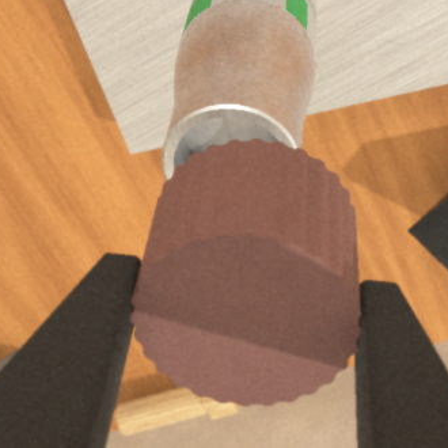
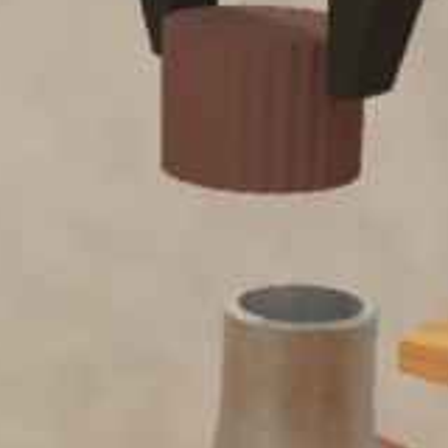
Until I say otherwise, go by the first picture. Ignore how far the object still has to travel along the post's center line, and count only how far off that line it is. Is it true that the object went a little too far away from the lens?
No
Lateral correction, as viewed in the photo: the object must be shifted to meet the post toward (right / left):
Left
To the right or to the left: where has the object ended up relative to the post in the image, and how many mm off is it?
To the right, 4.2 mm
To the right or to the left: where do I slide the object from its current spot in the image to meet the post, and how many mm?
To the left, 4.2 mm
